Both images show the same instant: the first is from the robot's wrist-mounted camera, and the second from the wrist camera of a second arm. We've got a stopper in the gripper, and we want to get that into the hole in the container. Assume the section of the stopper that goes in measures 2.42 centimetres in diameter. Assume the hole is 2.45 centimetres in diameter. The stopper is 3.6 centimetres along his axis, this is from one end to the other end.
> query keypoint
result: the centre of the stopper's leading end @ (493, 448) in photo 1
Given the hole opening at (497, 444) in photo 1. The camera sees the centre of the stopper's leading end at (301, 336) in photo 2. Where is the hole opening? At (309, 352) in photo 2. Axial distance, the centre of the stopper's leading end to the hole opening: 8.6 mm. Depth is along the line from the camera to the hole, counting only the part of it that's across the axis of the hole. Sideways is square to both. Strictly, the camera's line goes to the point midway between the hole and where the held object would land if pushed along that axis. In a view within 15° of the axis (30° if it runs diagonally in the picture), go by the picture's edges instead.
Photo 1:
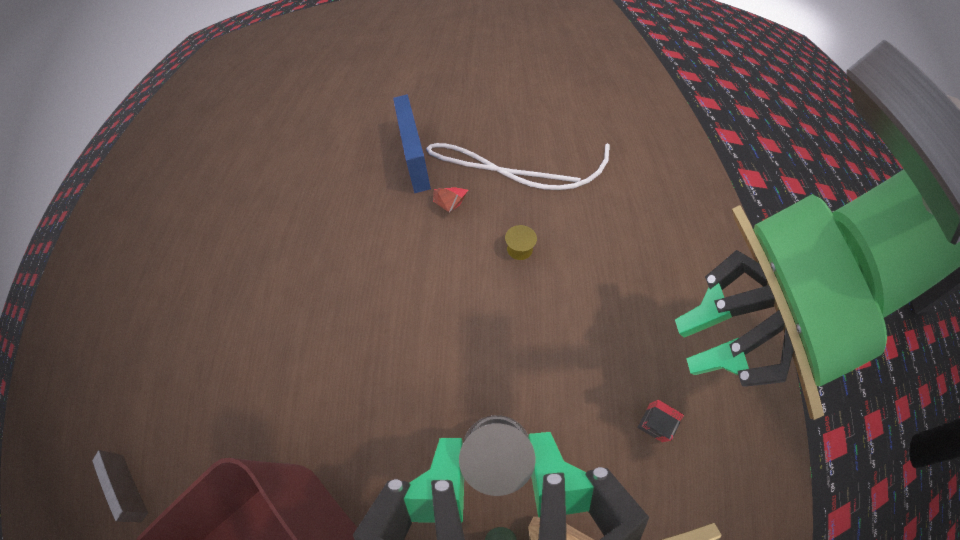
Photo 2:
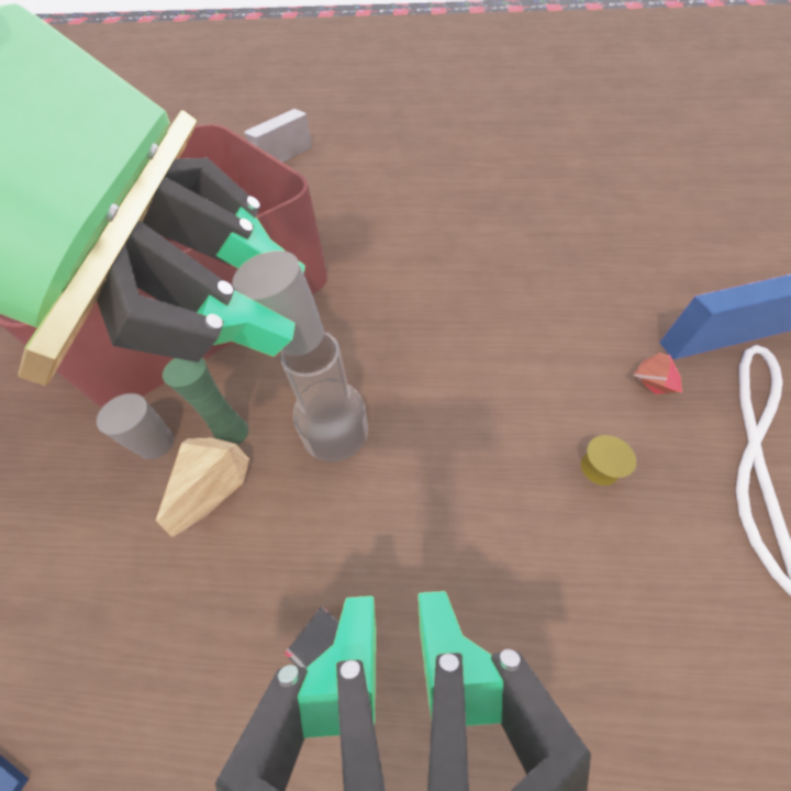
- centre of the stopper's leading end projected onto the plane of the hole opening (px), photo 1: (493, 449)
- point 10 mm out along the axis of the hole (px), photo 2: (304, 337)
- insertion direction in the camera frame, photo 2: [0.03, 0.56, 0.83]
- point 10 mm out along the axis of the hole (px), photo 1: (497, 443)
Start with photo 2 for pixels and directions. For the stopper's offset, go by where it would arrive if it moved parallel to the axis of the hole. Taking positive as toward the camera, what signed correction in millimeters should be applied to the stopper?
+2 mm
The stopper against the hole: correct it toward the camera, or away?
toward the camera
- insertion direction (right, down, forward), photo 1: [0.00, 0.50, 0.87]
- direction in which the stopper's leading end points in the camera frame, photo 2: [0.17, 0.52, 0.84]
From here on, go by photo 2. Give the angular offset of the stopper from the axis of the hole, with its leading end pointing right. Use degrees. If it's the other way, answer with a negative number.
8
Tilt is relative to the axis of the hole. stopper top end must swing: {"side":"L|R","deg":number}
{"side":"R","deg":8}
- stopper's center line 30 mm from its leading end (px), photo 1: (496, 457)
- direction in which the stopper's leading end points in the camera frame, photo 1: [-0.04, 0.37, 0.93]
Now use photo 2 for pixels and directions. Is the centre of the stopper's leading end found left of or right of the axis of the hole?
left
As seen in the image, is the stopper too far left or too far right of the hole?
Too far left
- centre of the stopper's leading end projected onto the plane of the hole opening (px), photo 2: (305, 349)
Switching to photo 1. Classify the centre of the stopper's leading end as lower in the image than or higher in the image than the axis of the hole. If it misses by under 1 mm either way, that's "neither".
lower
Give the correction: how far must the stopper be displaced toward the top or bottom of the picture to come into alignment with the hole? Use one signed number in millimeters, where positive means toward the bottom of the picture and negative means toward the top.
-2 mm
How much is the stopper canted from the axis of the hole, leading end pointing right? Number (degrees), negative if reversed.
-2
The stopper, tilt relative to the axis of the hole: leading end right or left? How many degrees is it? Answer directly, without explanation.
left, 2°
